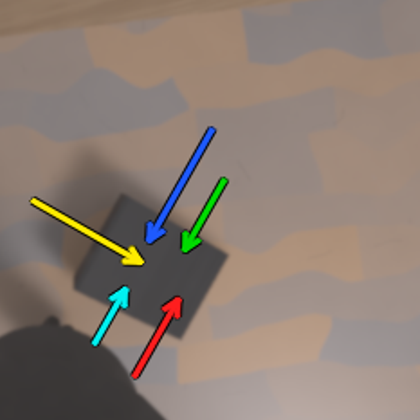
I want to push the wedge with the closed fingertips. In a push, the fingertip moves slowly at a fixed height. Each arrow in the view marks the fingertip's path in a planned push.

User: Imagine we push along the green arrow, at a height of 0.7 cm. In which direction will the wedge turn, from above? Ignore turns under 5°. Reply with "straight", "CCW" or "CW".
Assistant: CW
